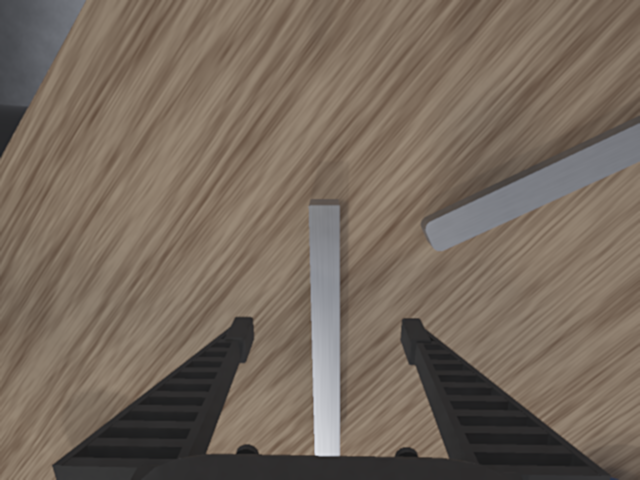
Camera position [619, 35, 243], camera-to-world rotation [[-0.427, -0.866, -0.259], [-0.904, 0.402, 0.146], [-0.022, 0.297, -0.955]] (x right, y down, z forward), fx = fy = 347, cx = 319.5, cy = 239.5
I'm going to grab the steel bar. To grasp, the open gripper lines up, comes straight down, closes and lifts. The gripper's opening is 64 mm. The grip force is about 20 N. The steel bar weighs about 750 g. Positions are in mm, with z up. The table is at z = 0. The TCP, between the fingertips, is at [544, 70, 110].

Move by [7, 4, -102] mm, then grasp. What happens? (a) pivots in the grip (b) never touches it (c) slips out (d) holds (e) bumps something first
a

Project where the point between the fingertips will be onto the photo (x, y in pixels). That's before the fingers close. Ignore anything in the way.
[317, 245]
